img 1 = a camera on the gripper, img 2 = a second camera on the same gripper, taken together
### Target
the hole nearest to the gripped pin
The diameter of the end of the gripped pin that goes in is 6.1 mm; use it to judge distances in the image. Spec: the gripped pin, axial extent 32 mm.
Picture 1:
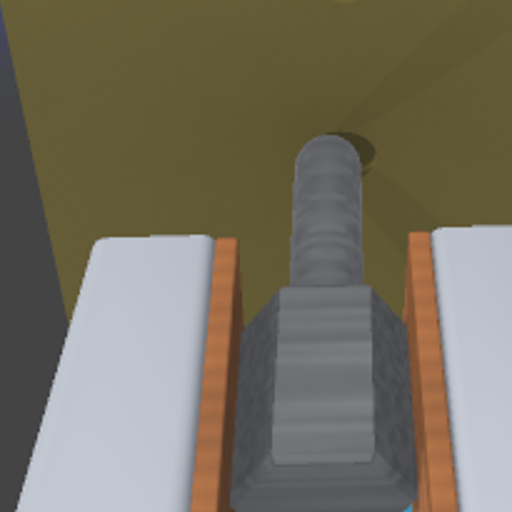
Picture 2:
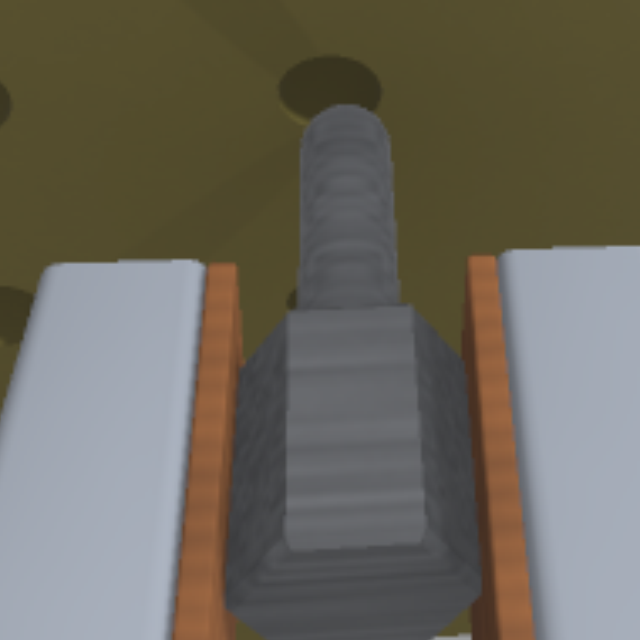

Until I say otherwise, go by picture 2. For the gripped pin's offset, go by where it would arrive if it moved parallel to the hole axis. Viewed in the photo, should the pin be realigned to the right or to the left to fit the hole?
Left
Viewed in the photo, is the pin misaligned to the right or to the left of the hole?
Right
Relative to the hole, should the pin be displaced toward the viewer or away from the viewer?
Toward the viewer
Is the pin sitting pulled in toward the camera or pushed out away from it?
Pushed out away from the camera, 2.2 mm.
